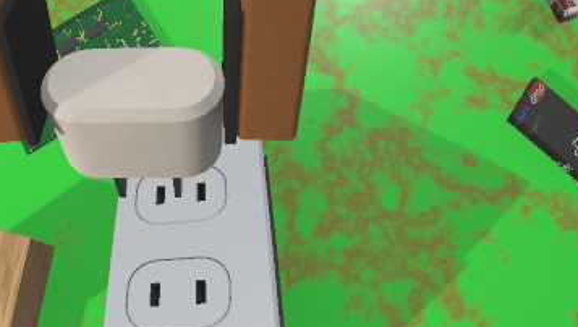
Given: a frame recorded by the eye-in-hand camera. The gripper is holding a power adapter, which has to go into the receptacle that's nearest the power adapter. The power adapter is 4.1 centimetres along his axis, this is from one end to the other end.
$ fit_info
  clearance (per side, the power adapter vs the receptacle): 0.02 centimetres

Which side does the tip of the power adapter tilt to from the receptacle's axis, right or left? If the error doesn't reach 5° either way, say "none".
none
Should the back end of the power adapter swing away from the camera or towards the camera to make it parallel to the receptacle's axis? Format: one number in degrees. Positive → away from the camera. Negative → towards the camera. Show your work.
Tip at (151, 185)
30 mm back along its center line: (136, 112)
If it were straight, that would be at (121, 83)
The difference has a component of 26.7 px towards the camera
At about 3.21 px/mm, that's 26.7 / 3.21 = 8.3 mm
Its back end leans asin(8.3 / 30) = 16° that way, so its tip points away from the camera
Final answer: 16
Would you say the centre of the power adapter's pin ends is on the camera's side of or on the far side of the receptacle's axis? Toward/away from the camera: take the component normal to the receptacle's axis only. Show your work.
Tip at (151, 185), receptacle at (177, 293)
Gap along the axis ≈ 35.9 mm
Pushed straight in, it lands at (176, 269)
Its miss has a component of 22.6 px away from the camera
Scale that way ≈ 3.02 px/mm
Offset = 22.6 / 3.02 = 7.5 mm
Final answer: Far side
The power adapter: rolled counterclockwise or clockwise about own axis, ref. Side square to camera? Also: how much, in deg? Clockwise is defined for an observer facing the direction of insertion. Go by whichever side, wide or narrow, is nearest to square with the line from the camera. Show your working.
Across its tip, its midline runs from (120, 185) to (181, 185)
Square to the camera, that would run from (121, 192) to (181, 179)
So it's rolled about 13° clockwise
Final answer: Clockwise, 13°
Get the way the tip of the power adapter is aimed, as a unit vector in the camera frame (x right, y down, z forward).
[0.00, 0.45, 0.89]
